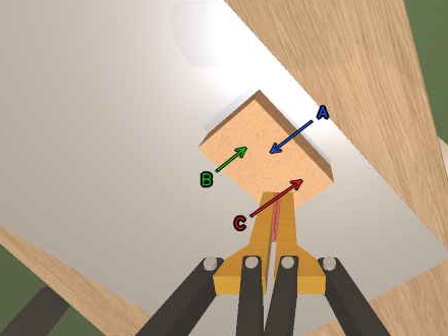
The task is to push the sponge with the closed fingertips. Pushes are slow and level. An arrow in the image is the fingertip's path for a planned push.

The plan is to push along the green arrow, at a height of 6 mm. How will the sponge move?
It slides, and turns clockwise by about 15° (seen from above).
